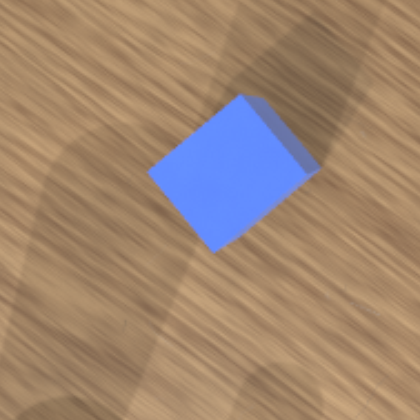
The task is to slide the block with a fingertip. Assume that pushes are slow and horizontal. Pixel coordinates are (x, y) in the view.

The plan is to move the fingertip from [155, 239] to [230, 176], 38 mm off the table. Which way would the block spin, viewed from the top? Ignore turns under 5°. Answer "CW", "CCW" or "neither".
neither
